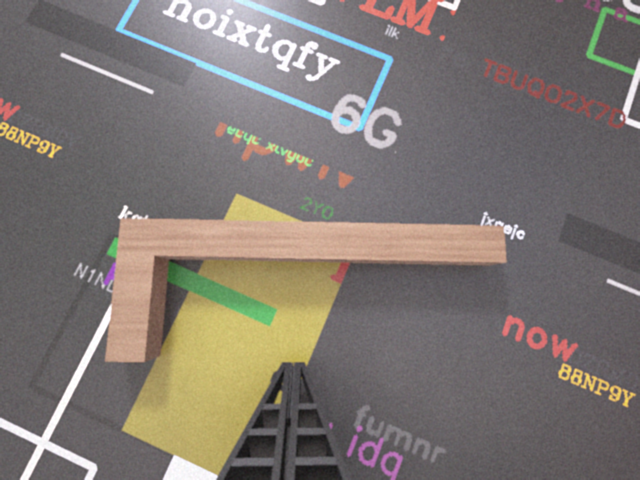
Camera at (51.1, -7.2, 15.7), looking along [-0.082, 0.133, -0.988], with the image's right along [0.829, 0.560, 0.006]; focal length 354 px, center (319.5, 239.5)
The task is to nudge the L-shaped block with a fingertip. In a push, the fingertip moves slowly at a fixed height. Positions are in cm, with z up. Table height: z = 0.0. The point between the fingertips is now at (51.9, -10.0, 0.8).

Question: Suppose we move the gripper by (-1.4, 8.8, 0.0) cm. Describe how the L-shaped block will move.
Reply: It slides, and turns counterclockwise by about 25° (seen from above).
